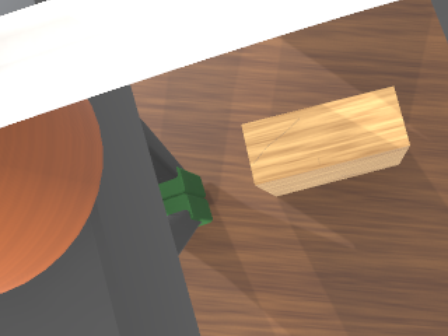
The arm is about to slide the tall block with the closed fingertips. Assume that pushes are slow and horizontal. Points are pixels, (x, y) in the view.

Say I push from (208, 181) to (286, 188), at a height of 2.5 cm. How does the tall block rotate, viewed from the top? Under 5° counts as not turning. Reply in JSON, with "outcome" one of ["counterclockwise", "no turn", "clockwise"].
{"outcome": "counterclockwise"}
